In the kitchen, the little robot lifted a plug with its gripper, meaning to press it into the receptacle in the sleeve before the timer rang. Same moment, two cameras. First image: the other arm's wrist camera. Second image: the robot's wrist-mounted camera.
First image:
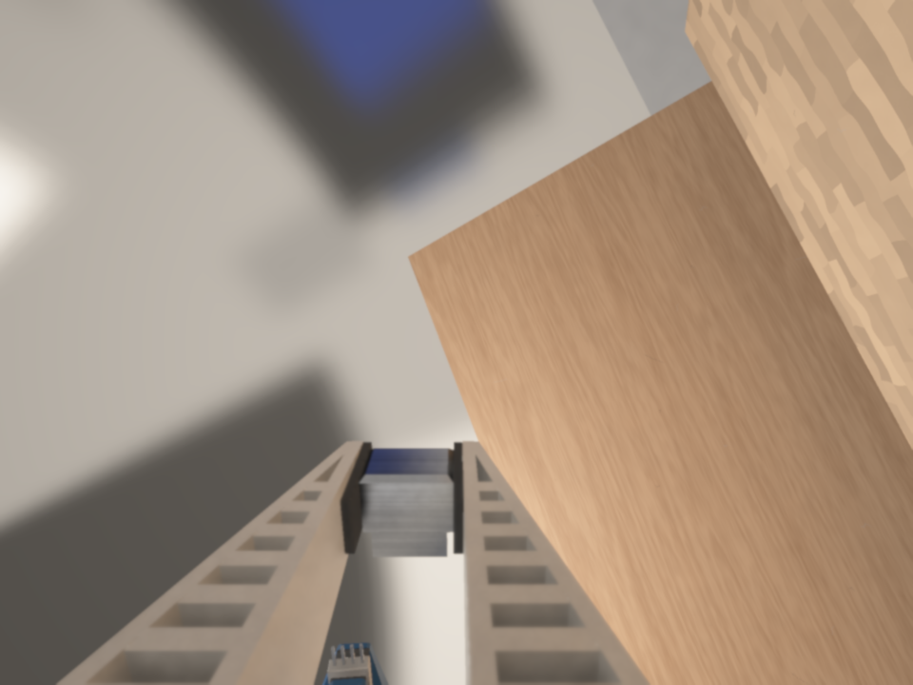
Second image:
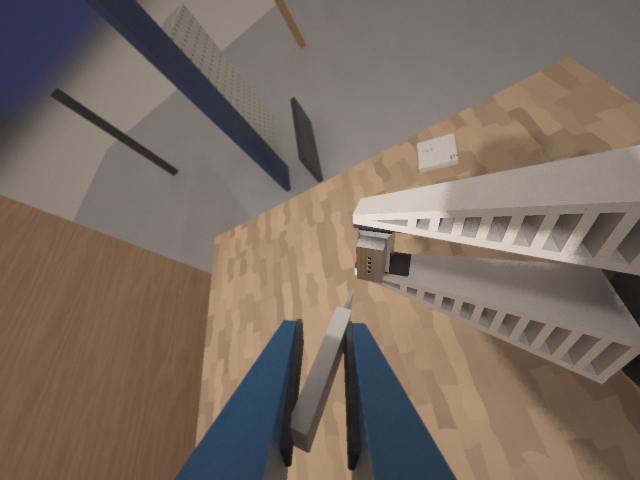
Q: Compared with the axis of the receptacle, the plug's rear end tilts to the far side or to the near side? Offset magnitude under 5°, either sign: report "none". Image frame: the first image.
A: none
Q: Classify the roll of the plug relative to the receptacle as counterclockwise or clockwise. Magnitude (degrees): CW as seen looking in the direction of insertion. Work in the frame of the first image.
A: 6° clockwise
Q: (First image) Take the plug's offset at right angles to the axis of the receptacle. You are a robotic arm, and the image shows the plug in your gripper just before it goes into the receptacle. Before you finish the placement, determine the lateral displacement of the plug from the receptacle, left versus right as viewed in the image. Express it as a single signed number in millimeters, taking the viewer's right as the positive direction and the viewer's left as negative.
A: -19 mm
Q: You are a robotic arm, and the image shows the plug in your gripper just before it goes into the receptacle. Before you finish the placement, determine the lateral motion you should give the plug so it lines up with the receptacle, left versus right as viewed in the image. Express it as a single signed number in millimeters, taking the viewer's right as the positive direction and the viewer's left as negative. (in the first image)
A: +19 mm
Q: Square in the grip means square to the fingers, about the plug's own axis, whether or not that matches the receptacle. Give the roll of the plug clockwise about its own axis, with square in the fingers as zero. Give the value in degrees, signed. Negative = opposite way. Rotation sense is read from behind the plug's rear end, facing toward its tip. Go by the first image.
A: -1
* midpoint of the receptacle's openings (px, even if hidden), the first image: (412, 540)
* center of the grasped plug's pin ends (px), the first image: (346, 646)
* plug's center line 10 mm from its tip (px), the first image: (349, 671)
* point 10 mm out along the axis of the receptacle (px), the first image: (413, 571)
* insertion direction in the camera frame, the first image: [0.00, -0.95, -0.32]
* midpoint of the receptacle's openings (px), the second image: (369, 265)
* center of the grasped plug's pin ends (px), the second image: (351, 300)
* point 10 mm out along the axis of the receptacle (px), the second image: (362, 283)
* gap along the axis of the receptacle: 33 mm
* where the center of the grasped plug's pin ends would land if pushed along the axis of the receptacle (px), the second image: (378, 228)
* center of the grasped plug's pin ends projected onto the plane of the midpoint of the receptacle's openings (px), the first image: (335, 550)
